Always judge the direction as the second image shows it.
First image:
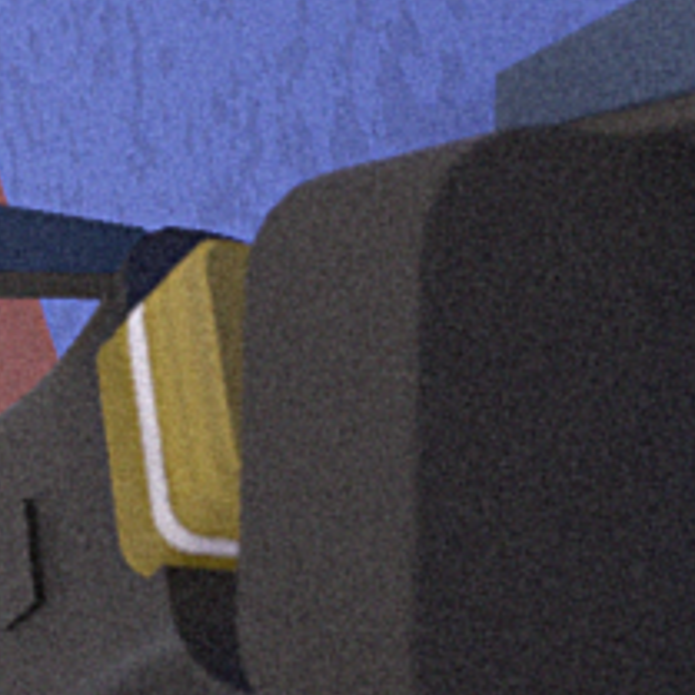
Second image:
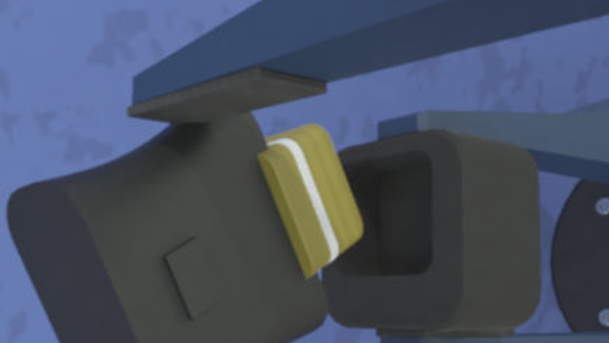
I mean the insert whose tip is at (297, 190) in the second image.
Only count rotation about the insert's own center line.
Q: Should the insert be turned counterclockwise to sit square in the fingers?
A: No
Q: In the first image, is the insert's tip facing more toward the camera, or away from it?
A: Toward
